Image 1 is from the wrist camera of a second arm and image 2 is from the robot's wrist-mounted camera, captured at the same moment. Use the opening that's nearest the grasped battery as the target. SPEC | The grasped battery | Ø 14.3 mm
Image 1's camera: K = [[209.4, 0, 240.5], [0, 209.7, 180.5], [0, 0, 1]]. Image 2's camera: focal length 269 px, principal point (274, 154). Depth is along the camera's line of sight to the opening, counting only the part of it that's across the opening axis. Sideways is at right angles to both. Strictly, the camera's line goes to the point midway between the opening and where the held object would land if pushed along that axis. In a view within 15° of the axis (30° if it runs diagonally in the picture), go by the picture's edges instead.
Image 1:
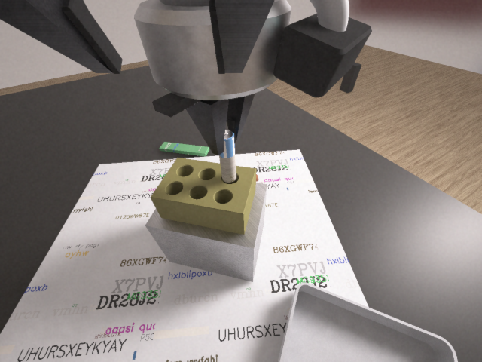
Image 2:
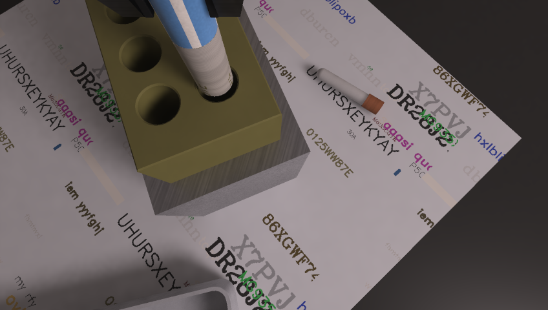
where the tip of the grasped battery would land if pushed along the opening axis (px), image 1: (229, 177)
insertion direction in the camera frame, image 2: [0.00, 0.23, 0.97]
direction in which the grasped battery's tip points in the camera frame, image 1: [0.03, 0.69, 0.72]
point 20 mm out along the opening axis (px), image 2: (204, 51)
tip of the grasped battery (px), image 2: (215, 80)
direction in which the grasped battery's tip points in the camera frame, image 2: [0.00, 0.23, 0.97]
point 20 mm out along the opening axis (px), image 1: (228, 162)
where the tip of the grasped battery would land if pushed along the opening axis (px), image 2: (215, 80)
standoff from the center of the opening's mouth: 0.1 mm
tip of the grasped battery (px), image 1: (229, 177)
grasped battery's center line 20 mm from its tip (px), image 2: (202, 49)
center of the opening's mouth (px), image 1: (230, 177)
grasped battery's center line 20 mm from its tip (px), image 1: (227, 162)
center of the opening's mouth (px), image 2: (216, 82)
